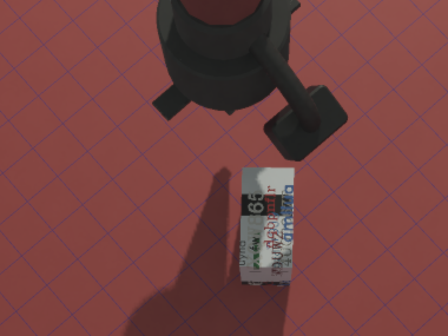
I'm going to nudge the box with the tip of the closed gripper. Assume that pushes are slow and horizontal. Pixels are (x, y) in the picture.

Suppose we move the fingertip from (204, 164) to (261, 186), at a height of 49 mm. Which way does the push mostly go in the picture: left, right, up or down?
right

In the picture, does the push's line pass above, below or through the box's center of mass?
Above it

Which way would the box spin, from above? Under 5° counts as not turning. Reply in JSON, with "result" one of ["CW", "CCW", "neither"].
{"result": "CW"}
